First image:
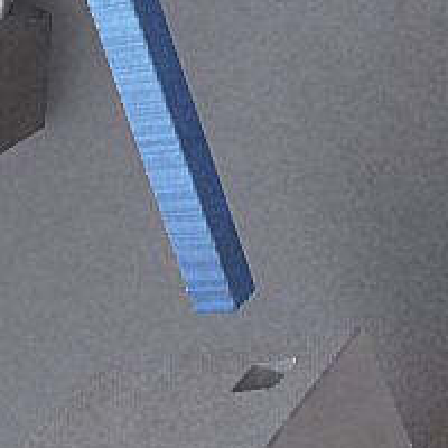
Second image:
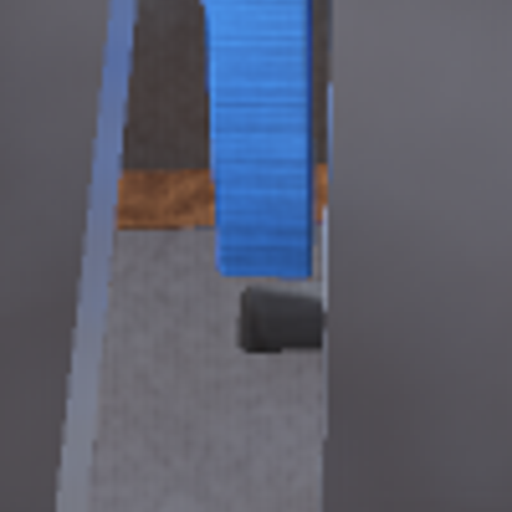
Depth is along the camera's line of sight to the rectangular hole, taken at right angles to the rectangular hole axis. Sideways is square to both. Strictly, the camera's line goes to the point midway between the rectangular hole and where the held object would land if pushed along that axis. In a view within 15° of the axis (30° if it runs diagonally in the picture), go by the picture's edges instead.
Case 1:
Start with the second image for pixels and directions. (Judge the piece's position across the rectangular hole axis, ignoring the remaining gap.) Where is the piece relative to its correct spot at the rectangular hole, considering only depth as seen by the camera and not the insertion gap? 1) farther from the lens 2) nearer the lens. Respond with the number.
2
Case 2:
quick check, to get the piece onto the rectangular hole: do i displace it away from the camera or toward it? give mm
away from the camera, 0.9 mm
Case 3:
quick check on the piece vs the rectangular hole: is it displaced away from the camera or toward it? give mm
toward the camera, 0.9 mm
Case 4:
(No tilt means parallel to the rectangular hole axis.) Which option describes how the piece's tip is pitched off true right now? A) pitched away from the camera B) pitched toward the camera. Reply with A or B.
A
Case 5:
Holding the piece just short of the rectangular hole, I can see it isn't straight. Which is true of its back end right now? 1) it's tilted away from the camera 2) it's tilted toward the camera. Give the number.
2
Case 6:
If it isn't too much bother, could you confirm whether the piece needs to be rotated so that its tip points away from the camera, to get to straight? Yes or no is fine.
No
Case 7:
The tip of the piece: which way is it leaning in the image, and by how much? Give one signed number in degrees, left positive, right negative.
7°
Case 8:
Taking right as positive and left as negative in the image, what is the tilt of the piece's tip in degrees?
-7°
